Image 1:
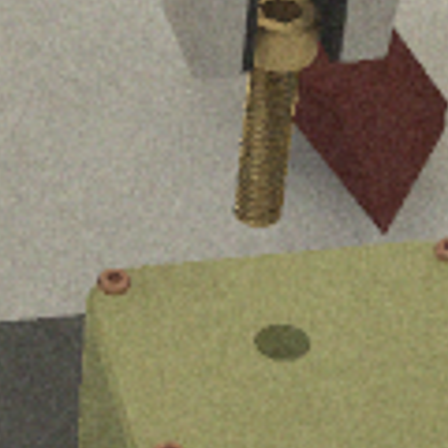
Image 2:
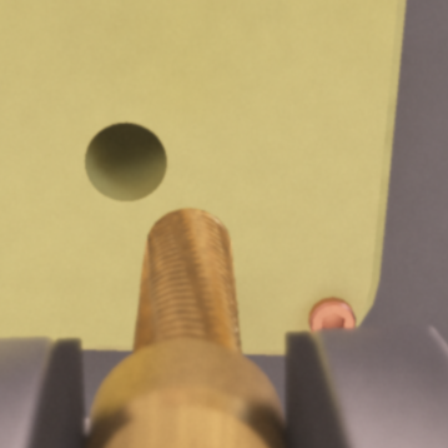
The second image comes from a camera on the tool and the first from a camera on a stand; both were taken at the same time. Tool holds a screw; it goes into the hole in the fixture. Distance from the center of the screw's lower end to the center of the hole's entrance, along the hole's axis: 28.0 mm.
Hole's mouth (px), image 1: (282, 342)
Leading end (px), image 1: (257, 213)
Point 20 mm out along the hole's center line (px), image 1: (292, 246)
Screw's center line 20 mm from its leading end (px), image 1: (269, 111)
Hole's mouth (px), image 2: (125, 162)
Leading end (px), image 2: (188, 247)
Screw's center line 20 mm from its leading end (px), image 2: (187, 345)
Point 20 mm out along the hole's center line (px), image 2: (118, 222)
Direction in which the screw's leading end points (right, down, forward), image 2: [0.00, -0.29, 0.96]
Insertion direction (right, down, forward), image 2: [-0.02, -0.29, 0.96]
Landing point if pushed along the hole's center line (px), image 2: (184, 158)
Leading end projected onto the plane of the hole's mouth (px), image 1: (244, 348)
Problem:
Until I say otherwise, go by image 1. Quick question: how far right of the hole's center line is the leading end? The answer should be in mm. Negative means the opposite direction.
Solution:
-6.1
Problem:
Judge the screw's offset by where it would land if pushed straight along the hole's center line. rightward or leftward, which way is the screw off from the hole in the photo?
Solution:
leftward
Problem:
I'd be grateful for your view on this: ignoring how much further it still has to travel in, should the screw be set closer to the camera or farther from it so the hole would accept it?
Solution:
farther
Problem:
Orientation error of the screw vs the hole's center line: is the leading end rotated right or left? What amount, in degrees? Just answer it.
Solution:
1° left
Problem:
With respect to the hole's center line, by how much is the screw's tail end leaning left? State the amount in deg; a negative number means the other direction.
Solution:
-1
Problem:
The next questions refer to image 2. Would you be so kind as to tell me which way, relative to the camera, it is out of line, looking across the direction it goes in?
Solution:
Toward the camera
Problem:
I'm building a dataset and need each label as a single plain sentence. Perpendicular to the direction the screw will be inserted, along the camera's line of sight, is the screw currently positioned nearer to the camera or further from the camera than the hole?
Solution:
It is positioned nearer to the camera.
